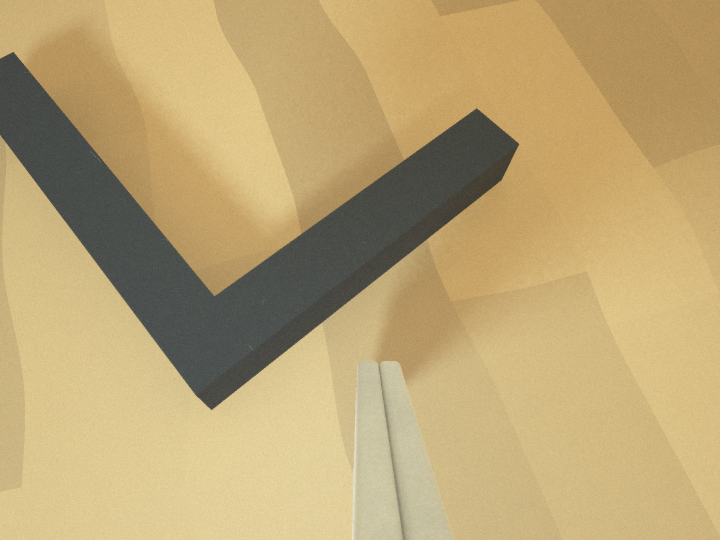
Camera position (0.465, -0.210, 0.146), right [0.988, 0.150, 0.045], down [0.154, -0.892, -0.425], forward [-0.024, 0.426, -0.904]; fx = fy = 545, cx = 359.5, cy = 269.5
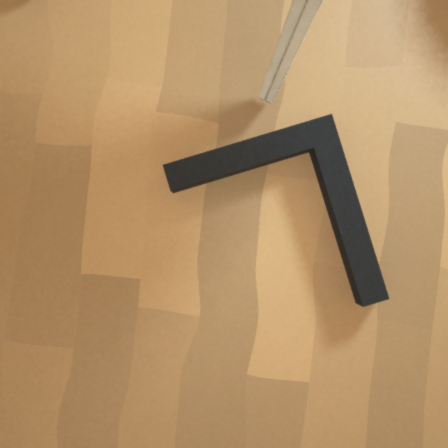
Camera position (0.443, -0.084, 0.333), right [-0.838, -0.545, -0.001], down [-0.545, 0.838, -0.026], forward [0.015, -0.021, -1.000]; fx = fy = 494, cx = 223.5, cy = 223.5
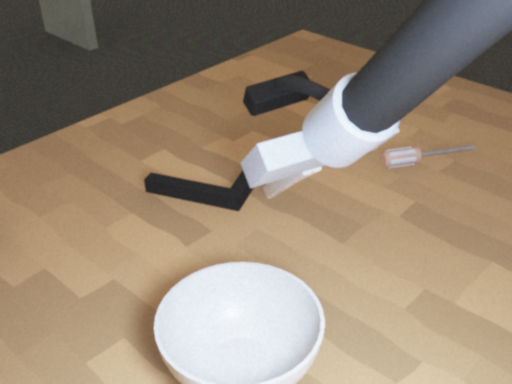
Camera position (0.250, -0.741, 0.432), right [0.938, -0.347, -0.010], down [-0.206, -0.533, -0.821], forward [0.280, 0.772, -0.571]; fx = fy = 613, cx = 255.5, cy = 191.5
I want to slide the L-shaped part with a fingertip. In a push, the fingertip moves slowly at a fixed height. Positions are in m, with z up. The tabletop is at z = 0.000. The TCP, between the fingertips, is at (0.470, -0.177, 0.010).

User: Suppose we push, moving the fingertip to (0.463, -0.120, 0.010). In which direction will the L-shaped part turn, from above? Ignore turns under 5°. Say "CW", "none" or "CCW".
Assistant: CCW

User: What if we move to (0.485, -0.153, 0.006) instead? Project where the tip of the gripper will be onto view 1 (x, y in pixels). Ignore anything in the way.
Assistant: (441, 312)

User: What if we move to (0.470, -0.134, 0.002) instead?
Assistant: (394, 249)

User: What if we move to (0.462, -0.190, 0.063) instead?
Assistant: (339, 382)
